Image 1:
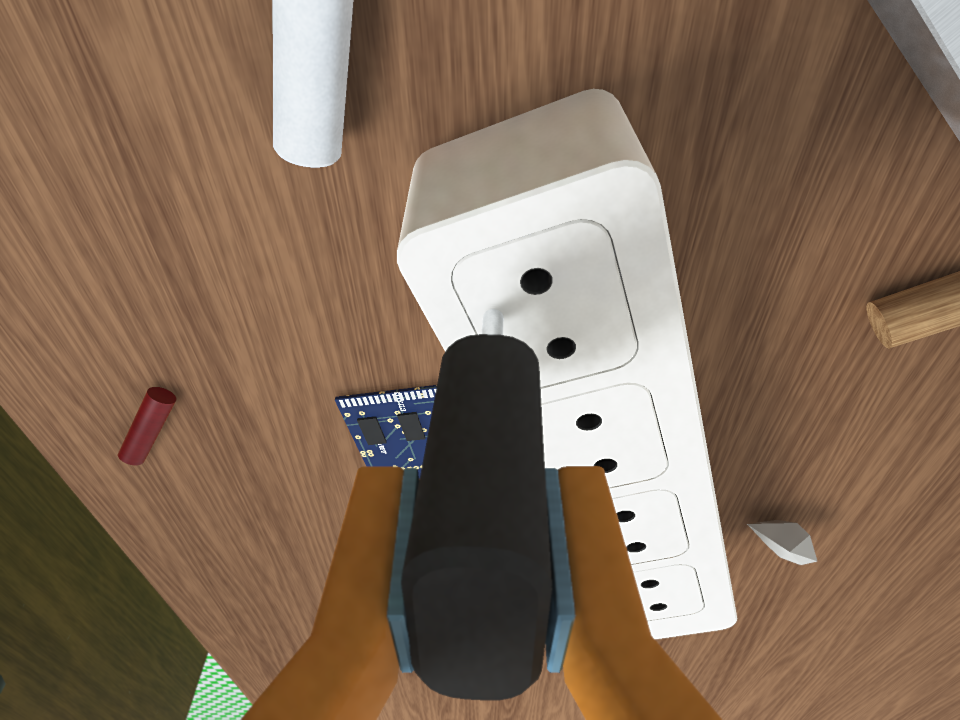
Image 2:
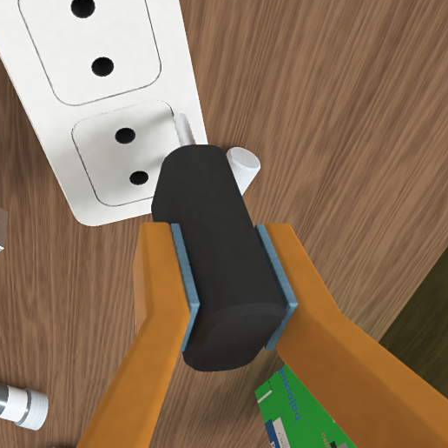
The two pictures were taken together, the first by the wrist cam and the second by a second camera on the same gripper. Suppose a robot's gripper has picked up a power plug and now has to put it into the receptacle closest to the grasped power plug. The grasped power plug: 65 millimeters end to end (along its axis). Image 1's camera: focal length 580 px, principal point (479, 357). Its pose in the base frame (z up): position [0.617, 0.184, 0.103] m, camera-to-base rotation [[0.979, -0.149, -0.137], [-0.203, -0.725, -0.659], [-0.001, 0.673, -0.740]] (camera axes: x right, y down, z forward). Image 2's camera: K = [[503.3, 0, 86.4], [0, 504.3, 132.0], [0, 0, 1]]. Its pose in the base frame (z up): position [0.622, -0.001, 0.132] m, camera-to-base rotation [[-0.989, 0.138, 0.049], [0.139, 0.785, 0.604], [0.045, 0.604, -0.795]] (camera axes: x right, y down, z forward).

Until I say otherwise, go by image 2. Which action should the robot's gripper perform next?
Tilt the power plug's rear end 8° toward the viewer, pivoting on its tip. Twist it 20° anticlockwise, as seen from its rear end. Move the power plug 14.1 mm to the left and 5.0 mm away from the viewer. Then push it straight in.
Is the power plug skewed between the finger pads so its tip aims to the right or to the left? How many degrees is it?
Left, 3°
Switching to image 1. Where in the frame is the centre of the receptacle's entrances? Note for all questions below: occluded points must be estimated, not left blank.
(549, 316)
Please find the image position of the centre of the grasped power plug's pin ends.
(492, 354)
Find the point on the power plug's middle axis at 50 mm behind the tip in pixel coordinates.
(481, 544)
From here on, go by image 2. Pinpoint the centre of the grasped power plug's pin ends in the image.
(173, 139)
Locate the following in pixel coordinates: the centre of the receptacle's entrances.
(132, 157)
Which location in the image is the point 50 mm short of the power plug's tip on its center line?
(216, 285)
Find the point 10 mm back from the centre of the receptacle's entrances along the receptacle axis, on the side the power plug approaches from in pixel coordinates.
(136, 178)
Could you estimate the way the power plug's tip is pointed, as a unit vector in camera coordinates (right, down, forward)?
[-0.09, -0.70, 0.70]
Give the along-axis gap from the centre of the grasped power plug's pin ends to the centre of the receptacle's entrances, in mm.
1.6 mm
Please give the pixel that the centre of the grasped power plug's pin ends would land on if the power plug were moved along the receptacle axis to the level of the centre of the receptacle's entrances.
(172, 136)
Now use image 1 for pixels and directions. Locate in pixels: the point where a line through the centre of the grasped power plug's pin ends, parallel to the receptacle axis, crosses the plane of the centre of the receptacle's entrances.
(492, 349)
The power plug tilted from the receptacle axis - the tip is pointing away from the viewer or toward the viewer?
Away
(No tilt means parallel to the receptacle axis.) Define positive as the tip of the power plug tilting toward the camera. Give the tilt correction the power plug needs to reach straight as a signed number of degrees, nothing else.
8
